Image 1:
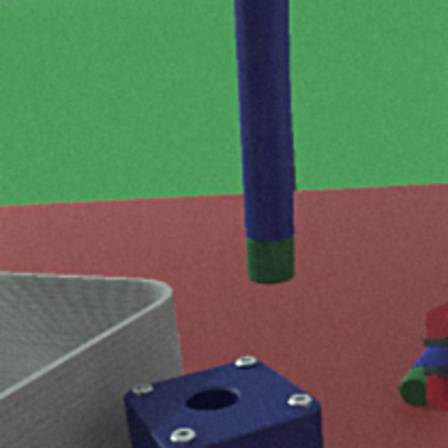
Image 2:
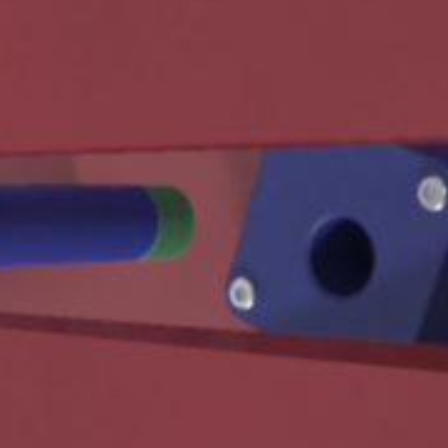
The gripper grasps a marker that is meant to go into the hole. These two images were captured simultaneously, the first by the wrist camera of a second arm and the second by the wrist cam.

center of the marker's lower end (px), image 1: (271, 278)
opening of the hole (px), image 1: (212, 397)
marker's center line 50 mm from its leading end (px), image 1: (264, 79)
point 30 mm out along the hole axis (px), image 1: (199, 292)
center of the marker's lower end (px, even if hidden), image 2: (168, 222)
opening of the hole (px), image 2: (339, 257)
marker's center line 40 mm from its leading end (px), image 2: (22, 224)
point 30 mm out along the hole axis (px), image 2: (257, 271)
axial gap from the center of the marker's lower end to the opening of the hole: 30 mm
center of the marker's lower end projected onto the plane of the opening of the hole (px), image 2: (256, 212)
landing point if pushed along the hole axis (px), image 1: (279, 379)
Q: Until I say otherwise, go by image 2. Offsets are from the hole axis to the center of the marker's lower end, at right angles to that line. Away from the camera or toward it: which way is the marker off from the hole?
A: away
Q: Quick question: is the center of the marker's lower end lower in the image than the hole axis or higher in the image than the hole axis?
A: higher
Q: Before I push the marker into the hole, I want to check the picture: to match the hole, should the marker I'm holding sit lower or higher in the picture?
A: lower
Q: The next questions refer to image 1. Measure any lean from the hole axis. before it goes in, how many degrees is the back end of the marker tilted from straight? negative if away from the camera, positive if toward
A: +2°
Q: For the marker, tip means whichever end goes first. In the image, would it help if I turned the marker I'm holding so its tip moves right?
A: Yes
